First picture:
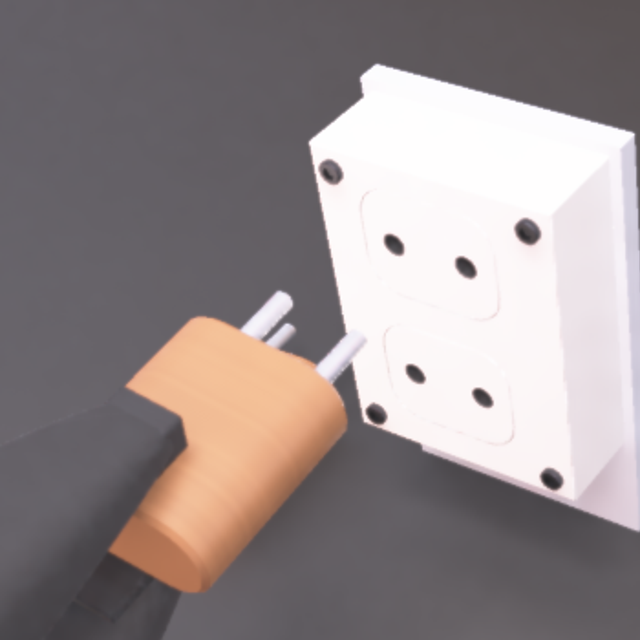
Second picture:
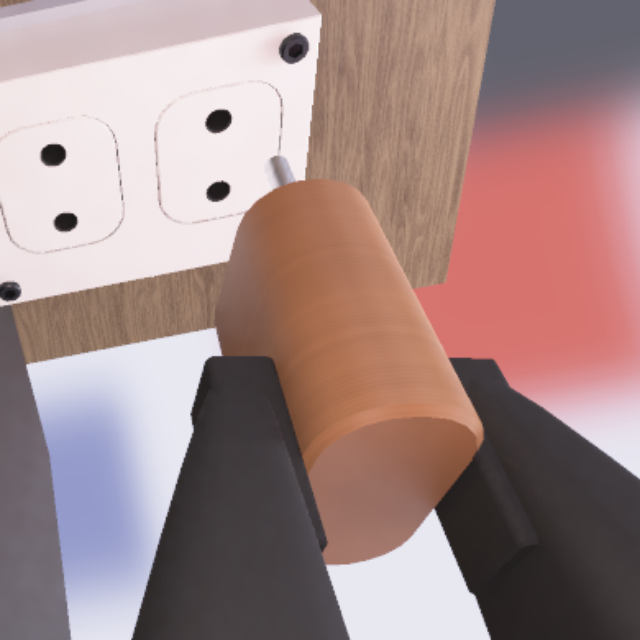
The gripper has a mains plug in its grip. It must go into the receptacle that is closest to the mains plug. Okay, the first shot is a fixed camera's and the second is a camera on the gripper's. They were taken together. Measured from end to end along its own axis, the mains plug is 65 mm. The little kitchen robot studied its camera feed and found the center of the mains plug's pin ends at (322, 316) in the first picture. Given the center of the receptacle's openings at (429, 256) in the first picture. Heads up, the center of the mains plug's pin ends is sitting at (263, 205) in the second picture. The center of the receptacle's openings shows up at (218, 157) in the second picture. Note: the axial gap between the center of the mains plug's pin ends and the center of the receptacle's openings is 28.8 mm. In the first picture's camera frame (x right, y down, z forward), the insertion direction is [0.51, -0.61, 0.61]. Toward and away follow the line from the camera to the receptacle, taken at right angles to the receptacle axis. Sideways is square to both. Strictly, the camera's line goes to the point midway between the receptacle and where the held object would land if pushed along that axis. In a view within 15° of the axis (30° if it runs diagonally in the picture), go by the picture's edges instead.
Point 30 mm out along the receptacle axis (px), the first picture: (347, 333)
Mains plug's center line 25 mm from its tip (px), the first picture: (250, 395)
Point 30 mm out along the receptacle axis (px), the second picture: (259, 239)
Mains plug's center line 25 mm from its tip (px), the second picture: (294, 294)
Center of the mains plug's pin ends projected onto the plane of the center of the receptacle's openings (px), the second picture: (222, 129)
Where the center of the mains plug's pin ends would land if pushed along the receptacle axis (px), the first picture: (401, 244)

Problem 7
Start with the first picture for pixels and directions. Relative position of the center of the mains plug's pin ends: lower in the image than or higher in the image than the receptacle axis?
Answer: Higher

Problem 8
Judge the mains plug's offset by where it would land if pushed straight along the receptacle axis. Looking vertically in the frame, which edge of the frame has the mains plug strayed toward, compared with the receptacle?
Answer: The top edge

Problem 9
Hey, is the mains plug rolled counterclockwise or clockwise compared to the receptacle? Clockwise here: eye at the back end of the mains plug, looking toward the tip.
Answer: Clockwise

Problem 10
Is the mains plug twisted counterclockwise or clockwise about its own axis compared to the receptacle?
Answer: Clockwise

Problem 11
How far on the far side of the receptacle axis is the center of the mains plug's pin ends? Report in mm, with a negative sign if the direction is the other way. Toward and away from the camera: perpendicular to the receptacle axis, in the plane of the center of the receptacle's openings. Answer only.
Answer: 4.3

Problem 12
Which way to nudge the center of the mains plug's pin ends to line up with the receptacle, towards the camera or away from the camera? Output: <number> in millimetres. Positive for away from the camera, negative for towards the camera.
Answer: -4.3

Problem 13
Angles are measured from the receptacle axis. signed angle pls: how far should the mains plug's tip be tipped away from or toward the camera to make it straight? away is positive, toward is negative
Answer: +4°

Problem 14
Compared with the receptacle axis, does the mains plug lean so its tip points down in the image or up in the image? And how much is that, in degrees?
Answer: 4° up

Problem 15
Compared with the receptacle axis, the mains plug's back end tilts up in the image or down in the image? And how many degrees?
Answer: 4° down

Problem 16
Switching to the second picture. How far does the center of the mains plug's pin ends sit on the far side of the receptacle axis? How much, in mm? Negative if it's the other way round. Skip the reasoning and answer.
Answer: -6.4
